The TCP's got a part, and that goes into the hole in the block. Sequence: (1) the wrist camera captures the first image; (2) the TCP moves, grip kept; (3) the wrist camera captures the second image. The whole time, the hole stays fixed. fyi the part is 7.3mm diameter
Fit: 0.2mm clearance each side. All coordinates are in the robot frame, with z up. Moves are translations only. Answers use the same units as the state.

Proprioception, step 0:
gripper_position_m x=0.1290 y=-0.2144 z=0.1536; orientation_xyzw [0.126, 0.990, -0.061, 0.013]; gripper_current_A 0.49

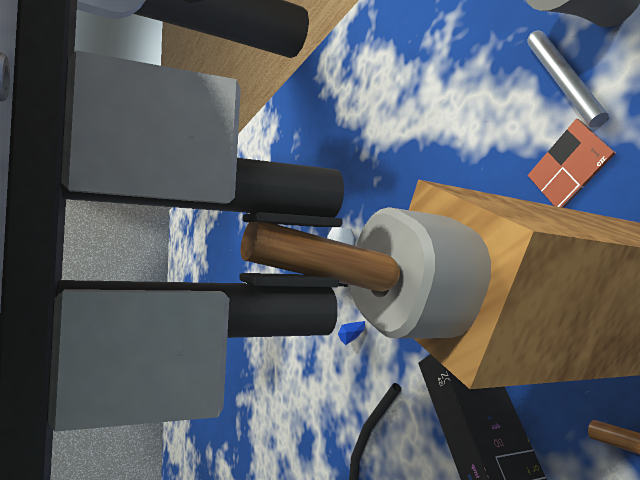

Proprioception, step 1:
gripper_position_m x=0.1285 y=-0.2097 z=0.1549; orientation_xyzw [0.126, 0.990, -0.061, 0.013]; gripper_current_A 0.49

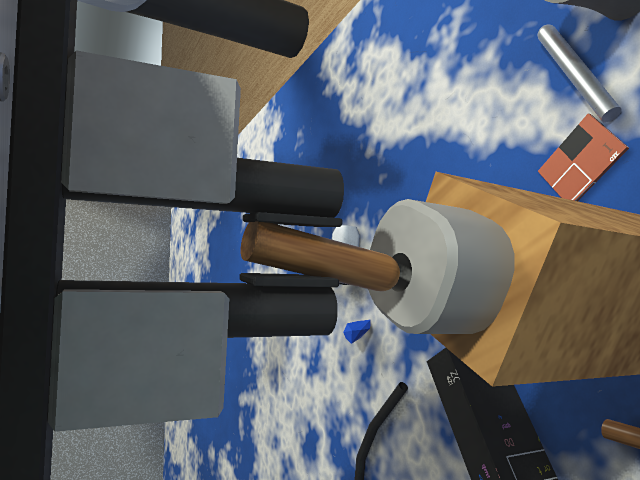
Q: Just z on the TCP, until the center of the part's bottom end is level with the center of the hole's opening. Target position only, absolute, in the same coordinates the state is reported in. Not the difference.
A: x=0.1285 y=-0.2097 z=0.1534
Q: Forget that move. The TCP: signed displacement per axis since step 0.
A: x=-0.0005 y=0.0047 z=0.0013
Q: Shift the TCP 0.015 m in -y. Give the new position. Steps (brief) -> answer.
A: Now at x=0.1285 y=-0.2097 z=0.1549
Move by x=0.0000 y=-0.0150 z=0.0000
x: 0.1285 + 0.0000 = 0.1285
y: -0.2097 - 0.0150 = -0.2247
z: 0.1549 + 0.0000 = 0.1549
Answer: x=0.1285 y=-0.2247 z=0.1549
